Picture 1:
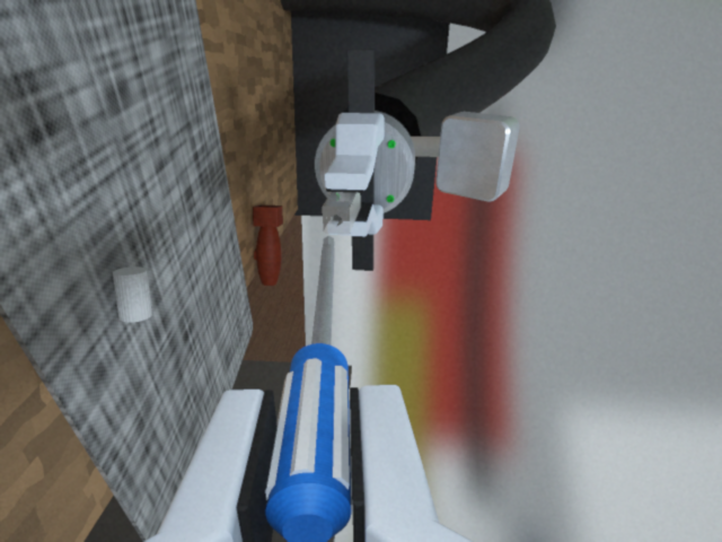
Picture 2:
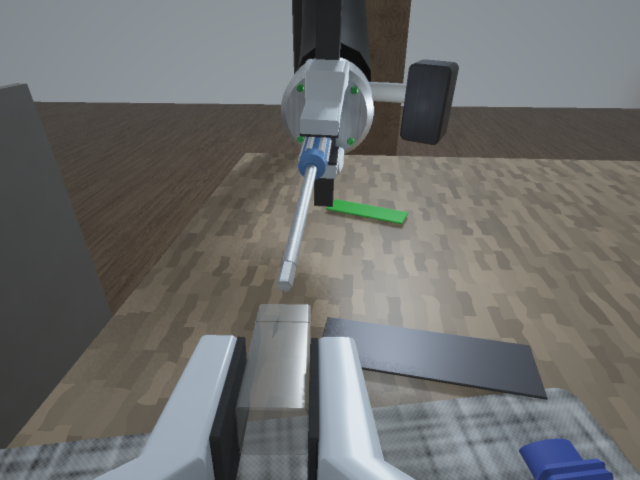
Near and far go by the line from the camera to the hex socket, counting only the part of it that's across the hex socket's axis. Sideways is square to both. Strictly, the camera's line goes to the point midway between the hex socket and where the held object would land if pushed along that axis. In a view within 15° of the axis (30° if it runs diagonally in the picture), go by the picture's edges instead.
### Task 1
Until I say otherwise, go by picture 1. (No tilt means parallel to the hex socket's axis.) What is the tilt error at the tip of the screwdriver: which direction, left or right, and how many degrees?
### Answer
Left, 7°

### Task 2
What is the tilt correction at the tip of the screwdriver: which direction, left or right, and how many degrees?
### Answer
Right, 7°

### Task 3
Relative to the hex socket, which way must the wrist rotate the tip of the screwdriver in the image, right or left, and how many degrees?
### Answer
Right, 7 degrees

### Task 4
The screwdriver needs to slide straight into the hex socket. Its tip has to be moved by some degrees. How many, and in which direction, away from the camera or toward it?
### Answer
9 degrees, toward the camera.

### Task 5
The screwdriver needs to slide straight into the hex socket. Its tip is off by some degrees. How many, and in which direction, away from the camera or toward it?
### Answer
9 degrees, away from the camera.

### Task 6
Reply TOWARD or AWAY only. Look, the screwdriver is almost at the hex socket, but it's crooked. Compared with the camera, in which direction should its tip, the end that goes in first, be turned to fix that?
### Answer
TOWARD

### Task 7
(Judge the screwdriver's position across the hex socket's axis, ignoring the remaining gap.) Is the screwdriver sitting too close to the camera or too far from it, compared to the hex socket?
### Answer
Too far

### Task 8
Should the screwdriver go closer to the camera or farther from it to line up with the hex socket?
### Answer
Closer

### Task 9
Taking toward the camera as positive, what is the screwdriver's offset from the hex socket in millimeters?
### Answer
-1.5 mm

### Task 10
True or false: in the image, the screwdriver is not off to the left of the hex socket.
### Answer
True
